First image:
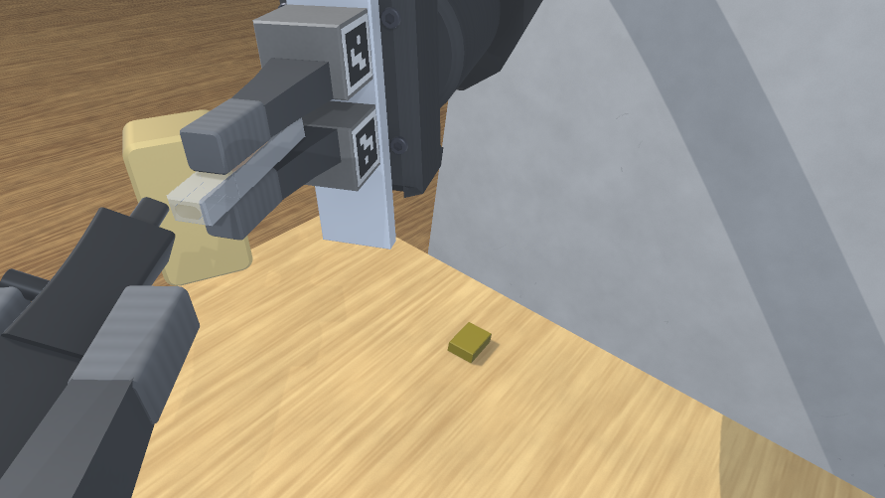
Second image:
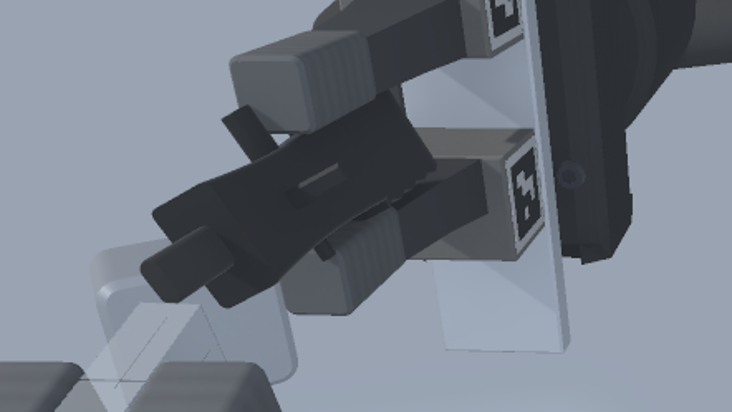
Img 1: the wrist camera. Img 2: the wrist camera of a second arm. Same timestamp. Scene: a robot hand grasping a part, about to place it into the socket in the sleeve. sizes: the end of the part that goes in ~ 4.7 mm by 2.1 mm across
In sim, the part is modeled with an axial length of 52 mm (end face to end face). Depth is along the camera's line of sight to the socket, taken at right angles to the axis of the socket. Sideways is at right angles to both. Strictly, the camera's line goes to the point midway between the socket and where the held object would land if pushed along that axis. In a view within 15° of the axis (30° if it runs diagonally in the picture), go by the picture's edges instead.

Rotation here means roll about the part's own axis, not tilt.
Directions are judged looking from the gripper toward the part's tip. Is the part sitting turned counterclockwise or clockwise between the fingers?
clockwise
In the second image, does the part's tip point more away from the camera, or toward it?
toward
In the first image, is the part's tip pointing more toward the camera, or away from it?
away
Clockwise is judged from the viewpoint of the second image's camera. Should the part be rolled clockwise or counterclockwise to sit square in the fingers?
clockwise
